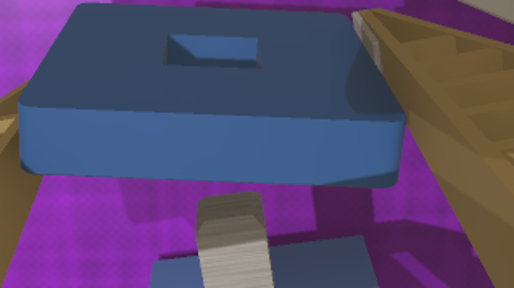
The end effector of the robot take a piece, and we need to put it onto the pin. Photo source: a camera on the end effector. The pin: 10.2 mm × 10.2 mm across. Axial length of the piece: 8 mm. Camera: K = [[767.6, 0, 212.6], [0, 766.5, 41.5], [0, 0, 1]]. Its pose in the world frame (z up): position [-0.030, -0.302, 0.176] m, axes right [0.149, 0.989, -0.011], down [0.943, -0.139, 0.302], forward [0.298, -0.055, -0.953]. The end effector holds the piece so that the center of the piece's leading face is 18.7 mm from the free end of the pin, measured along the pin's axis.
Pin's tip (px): (228, 205)
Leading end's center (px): (210, 107)
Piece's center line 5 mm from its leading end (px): (211, 73)
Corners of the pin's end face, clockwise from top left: (205, 196), (250, 190), (252, 214), (204, 220)
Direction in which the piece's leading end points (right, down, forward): [-0.05, 0.95, 0.31]
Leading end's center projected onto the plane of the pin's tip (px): (229, 225)
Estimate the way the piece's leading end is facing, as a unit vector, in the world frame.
[0.98, -0.19, -0.01]
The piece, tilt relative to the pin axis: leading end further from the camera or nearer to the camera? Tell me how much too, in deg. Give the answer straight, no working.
1.4° further
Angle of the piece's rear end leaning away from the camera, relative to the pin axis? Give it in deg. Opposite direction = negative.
-1.4
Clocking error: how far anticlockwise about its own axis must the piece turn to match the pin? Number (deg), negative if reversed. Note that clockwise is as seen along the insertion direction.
-0.6
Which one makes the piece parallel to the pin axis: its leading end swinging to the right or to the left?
Right
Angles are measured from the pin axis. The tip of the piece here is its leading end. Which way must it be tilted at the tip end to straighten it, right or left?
right
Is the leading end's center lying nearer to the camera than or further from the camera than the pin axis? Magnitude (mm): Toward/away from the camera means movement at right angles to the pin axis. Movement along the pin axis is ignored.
5.8 mm nearer
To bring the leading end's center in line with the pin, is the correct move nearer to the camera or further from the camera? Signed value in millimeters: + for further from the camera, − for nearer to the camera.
5.8
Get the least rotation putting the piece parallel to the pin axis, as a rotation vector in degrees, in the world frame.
[0, -1, 11]
